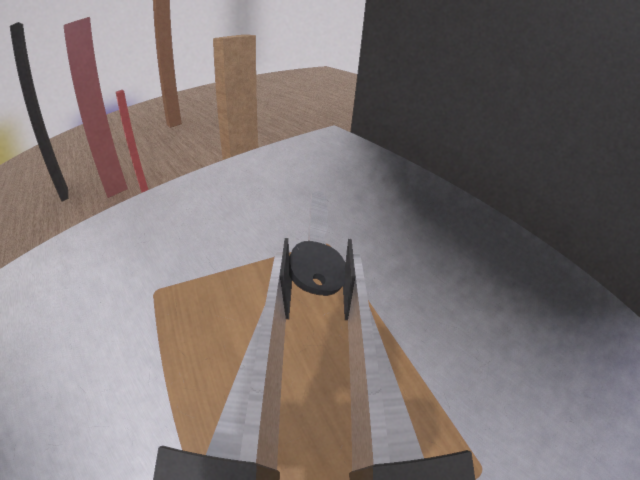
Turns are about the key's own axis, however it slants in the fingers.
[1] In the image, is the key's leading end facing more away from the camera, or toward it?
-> away

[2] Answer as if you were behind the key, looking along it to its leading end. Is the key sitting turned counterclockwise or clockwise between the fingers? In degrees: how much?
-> clockwise, 20 degrees
